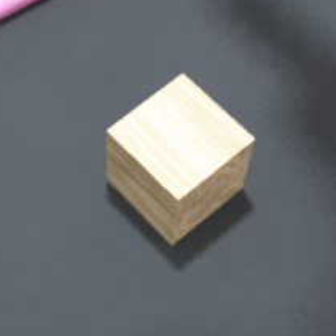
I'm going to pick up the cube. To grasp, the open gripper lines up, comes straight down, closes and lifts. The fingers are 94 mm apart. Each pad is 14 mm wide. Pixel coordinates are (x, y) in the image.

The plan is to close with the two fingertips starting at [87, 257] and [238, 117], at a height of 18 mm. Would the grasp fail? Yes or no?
No
